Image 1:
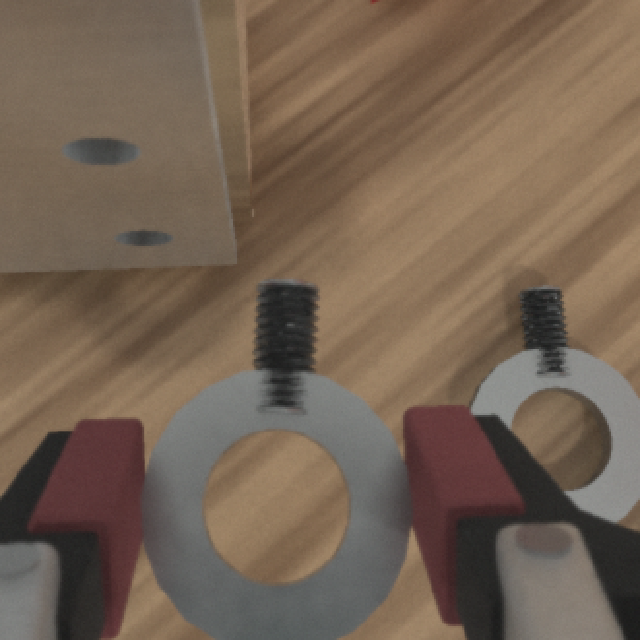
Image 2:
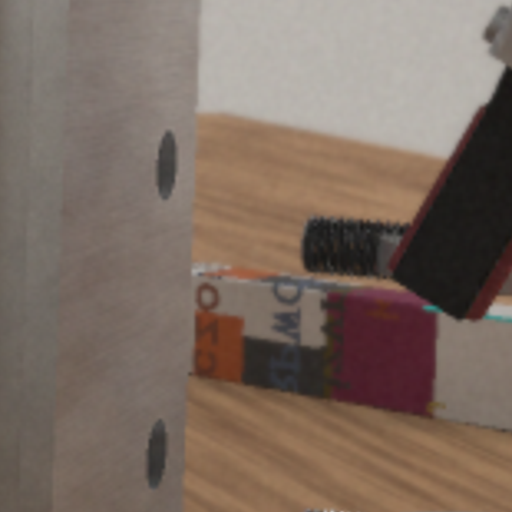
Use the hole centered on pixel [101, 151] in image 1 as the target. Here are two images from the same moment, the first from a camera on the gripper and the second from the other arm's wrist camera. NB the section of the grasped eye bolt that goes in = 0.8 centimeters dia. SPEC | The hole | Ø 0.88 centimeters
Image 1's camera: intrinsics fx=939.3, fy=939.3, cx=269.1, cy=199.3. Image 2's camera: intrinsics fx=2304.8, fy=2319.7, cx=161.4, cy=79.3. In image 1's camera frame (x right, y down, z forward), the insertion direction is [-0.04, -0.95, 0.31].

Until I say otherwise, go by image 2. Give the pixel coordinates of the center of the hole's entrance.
(167, 165)
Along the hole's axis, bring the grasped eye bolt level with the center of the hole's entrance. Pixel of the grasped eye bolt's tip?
(208, 236)
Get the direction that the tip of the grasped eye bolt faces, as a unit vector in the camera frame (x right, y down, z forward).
[-0.93, -0.06, 0.37]
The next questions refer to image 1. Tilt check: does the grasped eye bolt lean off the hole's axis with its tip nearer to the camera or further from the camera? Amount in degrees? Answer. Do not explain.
1° nearer
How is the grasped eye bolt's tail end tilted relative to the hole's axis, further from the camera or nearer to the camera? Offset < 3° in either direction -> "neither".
neither
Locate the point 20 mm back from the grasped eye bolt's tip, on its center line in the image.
(279, 455)
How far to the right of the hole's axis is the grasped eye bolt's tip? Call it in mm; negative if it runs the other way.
22
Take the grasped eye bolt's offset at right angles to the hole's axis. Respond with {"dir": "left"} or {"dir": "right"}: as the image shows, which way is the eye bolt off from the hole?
{"dir": "right"}
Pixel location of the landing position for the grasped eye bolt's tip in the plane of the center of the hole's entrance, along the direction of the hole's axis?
(283, 177)
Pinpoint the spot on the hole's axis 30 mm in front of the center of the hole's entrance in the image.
(95, 418)
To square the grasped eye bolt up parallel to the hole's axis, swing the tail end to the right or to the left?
right
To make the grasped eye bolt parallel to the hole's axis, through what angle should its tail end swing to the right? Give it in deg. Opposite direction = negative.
6
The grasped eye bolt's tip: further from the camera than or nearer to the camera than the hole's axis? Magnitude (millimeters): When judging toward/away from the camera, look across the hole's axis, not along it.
10 mm further
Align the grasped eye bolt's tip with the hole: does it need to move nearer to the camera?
yes
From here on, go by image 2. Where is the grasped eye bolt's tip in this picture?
(309, 244)
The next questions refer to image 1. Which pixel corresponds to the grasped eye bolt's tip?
(288, 285)
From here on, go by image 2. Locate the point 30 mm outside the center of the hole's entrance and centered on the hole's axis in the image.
(403, 180)
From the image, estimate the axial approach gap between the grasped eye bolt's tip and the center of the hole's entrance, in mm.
14
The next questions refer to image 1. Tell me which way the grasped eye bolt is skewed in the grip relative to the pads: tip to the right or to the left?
right
